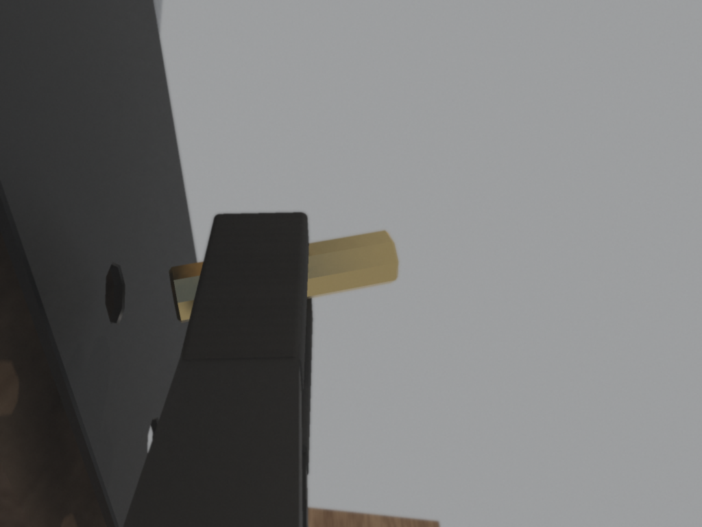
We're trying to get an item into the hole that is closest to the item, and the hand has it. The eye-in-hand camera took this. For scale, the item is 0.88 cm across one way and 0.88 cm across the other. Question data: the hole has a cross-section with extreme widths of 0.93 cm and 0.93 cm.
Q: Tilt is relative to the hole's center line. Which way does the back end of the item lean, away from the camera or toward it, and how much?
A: Away from the camera, 12 degrees.
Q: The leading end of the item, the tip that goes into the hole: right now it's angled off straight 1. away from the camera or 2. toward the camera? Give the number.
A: 2
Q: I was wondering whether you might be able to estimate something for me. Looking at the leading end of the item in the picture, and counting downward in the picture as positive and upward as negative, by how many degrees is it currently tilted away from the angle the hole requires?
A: +9°
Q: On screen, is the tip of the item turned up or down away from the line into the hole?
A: down
